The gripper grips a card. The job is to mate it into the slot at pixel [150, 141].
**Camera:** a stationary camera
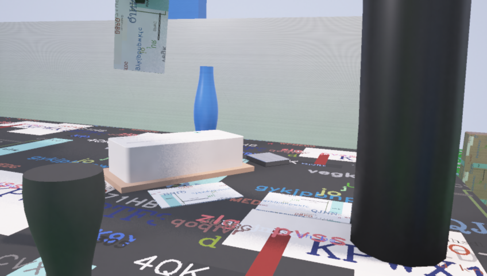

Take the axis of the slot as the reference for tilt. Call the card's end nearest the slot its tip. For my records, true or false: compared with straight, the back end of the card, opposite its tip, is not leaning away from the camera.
True
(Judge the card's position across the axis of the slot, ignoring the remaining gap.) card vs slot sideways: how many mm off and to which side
11.2 mm, left
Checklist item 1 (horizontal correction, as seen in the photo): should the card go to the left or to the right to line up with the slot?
Right
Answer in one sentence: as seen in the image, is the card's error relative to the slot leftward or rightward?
Its error is leftward.
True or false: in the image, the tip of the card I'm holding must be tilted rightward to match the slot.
True
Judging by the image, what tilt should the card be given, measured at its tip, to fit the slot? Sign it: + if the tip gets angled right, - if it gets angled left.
3°
